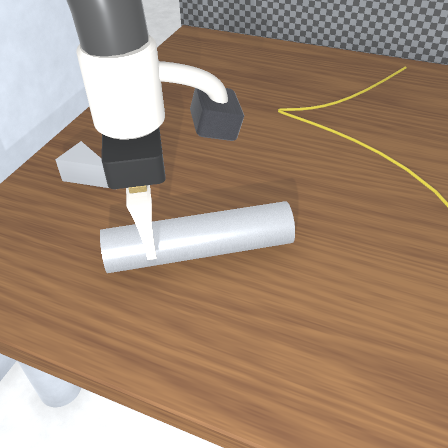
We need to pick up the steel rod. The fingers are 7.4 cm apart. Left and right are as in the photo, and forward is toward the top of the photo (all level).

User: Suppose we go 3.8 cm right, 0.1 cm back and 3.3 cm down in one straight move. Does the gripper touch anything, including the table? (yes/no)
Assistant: no
